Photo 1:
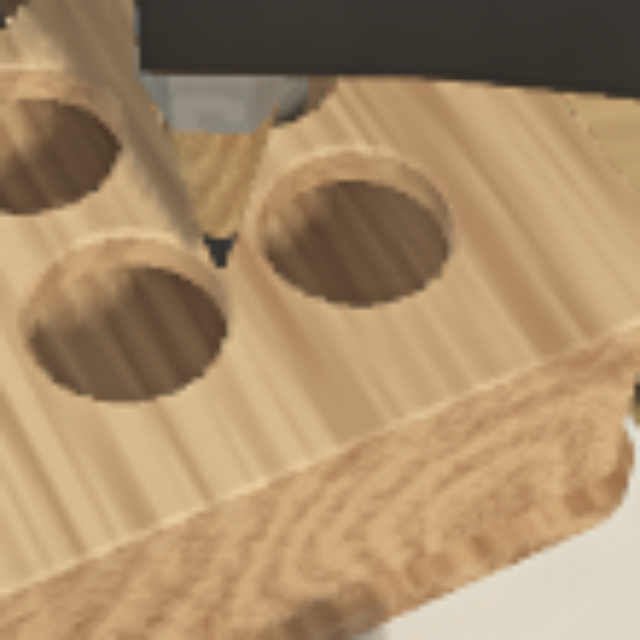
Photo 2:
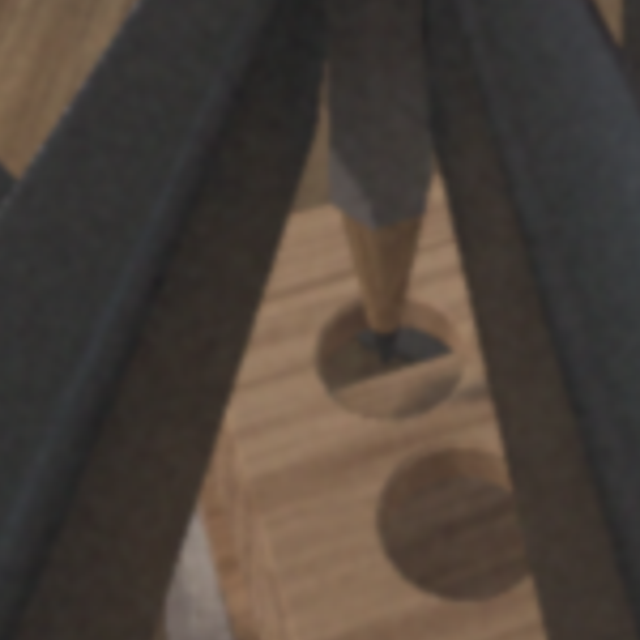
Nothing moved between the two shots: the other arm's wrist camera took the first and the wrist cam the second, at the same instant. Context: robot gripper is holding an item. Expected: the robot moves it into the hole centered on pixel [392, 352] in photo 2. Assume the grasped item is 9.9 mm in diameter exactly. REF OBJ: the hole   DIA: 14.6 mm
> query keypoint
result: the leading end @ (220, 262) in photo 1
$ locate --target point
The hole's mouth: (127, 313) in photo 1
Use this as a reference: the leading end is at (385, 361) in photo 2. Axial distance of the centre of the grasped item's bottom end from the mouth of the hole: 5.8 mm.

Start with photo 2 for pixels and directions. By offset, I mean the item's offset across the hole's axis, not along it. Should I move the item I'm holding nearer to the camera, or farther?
I should move it farther.

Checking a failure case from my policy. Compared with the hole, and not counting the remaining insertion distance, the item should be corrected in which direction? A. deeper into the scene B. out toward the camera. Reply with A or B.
A
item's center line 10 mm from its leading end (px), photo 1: (218, 171)
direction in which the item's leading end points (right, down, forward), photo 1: [-0.02, 0.61, 0.79]
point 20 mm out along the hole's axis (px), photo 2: (391, 181)
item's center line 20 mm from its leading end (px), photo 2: (382, 180)
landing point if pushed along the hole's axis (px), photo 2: (386, 411)
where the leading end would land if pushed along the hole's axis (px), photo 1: (221, 310)
